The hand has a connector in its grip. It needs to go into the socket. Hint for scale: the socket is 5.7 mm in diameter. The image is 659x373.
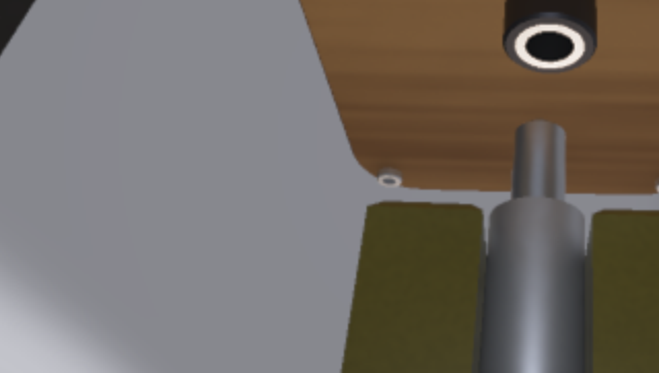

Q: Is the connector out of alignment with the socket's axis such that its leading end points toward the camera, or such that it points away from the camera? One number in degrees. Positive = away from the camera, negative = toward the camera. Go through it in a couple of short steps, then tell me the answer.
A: If it were straight, the connector would be seen about 57° from end-on
It's seen about 56° from end-on
Its tail end leans 57 - 56 = 1° toward the camera, so its leading end points away from the camera
=> 1
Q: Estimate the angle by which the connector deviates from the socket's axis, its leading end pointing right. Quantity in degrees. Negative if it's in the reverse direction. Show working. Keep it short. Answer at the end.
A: Leading end at (540, 129)
20 mm back along its center line: (534, 305)
If it were straight, that would be at (534, 306)
The difference has a component of 0.5 px left
At about 10.66 px/mm, that's 0.5 / 10.66 = 0.0 mm
Its tail end leans asin(0.0 / 20) = 0° that way
=> 0
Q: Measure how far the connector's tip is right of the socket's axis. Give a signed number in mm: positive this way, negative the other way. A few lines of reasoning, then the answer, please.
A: Leading end at (540, 129), socket at (549, 46)
Gap along the axis ≈ 11.3 mm
Pushed straight in, it lands at (542, 46)
Its miss has a component of 6.8 px left
Scale that way ≈ 8.75 px/mm
Offset = 6.8 / 8.75 = 0.8 mm
=> -0.8
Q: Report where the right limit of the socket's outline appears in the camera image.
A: (574, 47)
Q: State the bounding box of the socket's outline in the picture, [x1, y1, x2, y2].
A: [524, 30, 574, 62]
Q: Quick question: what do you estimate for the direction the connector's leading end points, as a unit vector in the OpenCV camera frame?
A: [0.04, -0.83, 0.55]
